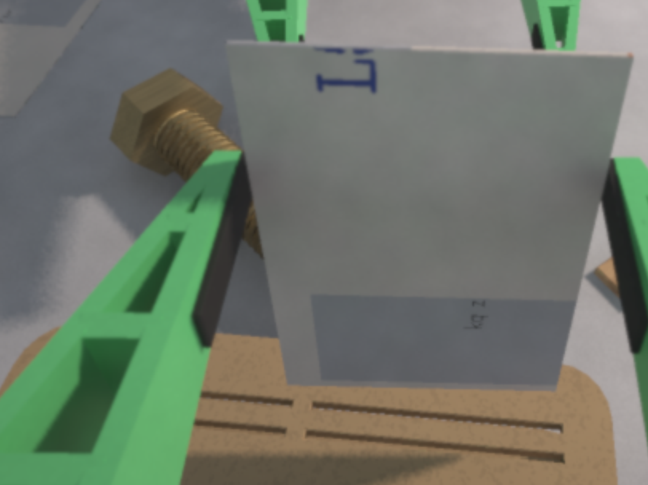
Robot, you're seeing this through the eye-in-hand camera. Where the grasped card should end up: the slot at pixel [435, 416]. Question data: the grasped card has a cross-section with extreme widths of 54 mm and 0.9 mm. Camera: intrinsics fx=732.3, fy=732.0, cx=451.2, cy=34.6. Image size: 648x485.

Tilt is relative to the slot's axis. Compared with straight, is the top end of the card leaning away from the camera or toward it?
Away
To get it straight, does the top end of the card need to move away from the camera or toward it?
Toward
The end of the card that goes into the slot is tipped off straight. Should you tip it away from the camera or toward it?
away
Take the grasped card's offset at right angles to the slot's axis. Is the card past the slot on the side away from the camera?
No
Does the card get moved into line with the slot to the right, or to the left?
right
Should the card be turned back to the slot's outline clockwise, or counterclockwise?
clockwise
